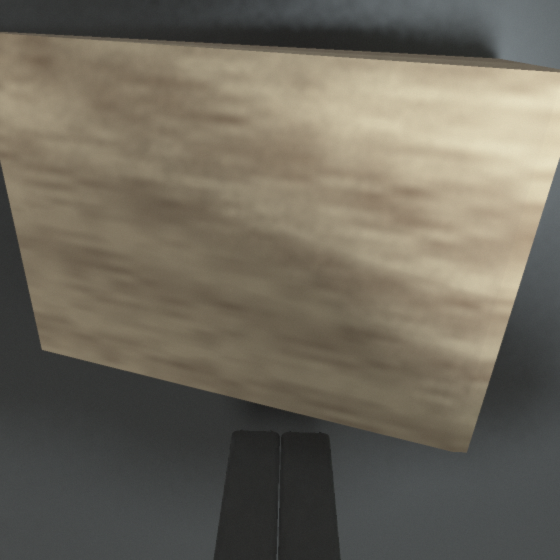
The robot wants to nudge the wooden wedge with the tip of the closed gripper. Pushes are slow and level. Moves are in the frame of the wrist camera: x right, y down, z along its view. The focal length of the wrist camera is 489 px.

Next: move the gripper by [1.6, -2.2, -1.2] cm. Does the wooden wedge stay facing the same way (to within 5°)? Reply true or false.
false

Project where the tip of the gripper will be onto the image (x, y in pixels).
[385, 333]
